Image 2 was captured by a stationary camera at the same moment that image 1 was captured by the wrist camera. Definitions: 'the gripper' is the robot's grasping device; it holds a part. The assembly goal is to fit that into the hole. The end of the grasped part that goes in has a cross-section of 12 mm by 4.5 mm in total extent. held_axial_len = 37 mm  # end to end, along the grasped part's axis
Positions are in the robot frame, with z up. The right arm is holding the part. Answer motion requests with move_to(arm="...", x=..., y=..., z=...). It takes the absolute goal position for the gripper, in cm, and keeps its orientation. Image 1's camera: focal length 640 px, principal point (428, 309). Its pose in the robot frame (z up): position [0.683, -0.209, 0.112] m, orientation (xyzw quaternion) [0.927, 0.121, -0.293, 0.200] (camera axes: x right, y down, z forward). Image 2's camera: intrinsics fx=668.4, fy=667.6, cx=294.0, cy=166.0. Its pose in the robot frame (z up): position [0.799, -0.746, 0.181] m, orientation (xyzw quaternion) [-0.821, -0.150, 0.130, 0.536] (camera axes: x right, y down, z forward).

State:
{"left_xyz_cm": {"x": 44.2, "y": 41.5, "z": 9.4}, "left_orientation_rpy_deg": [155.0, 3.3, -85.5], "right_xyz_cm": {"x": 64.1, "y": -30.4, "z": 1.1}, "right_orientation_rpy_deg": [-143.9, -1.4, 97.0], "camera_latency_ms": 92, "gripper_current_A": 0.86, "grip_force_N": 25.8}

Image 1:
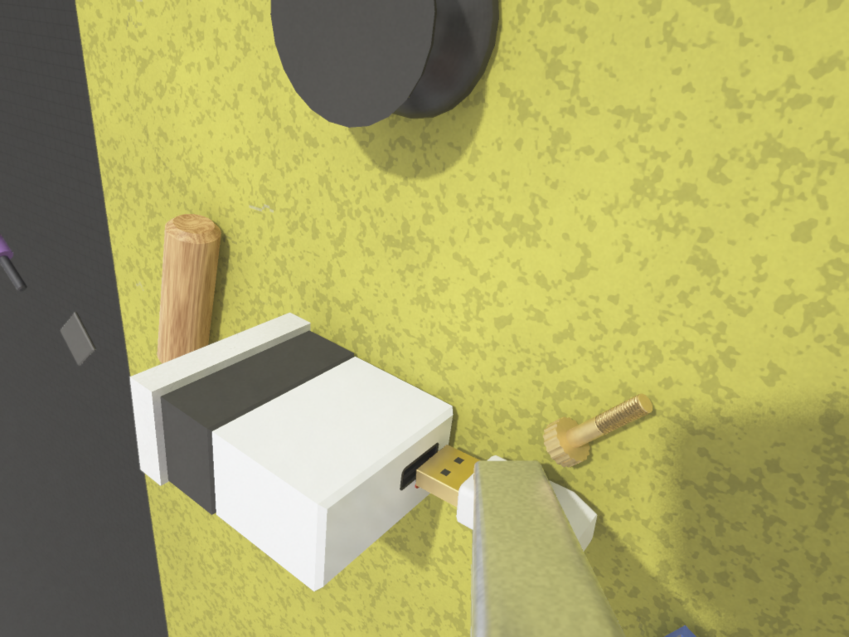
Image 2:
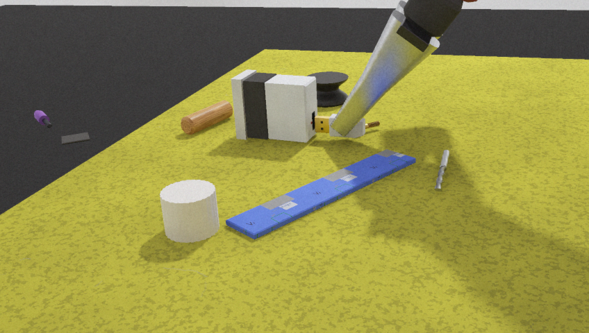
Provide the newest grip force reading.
25.8 N
